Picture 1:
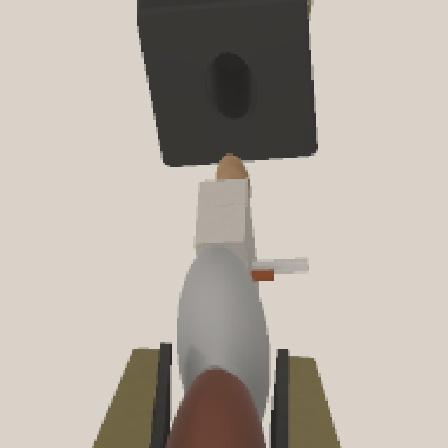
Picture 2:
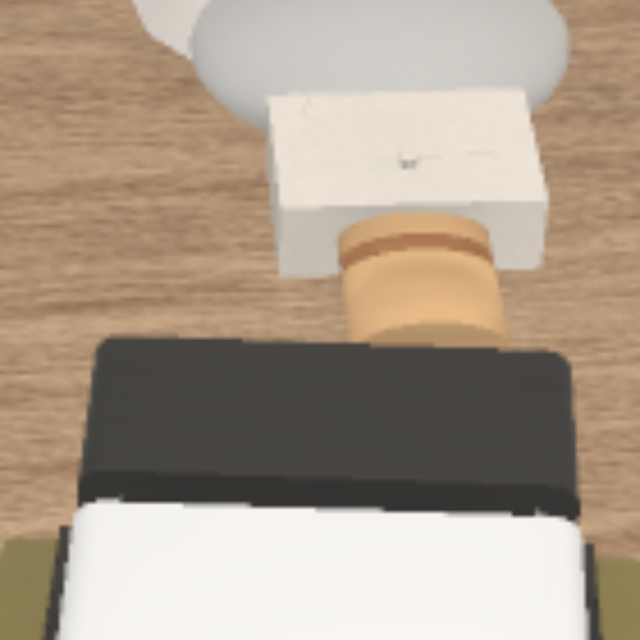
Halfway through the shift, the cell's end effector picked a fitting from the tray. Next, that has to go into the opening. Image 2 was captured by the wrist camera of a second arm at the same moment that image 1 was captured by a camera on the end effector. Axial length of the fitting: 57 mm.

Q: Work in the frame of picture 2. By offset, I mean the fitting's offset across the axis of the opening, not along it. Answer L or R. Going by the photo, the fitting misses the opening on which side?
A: R
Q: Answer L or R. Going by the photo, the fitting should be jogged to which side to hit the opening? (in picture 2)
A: L
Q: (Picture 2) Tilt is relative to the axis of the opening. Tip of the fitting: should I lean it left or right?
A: Left.
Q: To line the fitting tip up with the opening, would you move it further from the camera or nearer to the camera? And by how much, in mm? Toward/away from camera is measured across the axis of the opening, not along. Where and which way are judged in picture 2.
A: 0 mm
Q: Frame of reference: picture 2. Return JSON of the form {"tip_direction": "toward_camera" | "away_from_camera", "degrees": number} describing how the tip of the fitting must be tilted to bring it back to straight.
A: {"tip_direction": "toward_camera", "degrees": 2}
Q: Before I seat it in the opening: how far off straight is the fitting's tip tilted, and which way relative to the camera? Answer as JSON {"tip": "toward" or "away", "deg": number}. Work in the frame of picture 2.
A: {"tip": "away", "deg": 2}
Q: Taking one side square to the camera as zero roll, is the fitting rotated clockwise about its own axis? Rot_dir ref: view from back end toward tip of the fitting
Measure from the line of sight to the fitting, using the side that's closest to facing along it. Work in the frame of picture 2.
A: no
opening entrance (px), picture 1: [231, 88]
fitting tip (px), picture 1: [233, 183]
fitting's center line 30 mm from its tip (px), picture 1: [222, 383]
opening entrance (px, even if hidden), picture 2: [329, 478]
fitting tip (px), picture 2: [431, 348]
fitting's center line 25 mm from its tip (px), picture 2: [382, 53]
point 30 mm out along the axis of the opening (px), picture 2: [342, 116]
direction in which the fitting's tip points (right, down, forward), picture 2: [0.10, 0.71, -0.70]
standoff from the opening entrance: 10 mm
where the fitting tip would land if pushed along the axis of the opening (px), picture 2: [431, 475]
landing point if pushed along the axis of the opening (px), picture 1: [232, 123]
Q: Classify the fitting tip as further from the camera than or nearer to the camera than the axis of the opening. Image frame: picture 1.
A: further
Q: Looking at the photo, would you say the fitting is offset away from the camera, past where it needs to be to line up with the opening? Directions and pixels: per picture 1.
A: Yes
